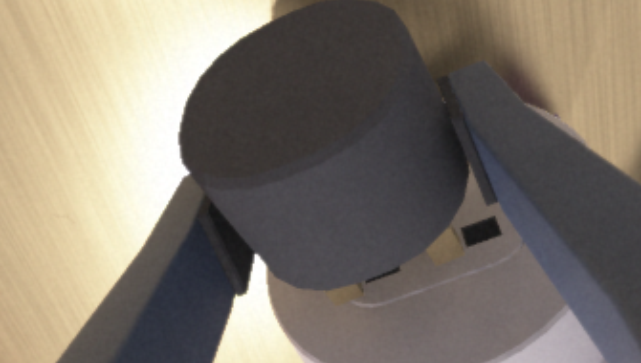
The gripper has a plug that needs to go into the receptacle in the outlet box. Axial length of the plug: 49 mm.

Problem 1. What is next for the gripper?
Swing the plug's rear end 4° to the right and 5° away from the viewer, pivoting on its tip. Shift the plug 8.1 mm to the right and 2.8 mm away from the viewer. Then guide it straight in.
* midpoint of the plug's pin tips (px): x=389, y=236
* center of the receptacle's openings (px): x=421, y=216
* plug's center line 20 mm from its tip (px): x=352, y=179
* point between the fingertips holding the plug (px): x=346, y=156
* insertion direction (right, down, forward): [0.38, 0.81, 0.44]
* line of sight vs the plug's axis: 40°
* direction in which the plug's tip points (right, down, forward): [0.41, 0.74, 0.52]
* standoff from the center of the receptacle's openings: 1.9 mm
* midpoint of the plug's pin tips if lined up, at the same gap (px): x=419, y=210
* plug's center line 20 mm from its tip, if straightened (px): x=355, y=170
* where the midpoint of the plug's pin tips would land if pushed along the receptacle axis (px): x=392, y=242
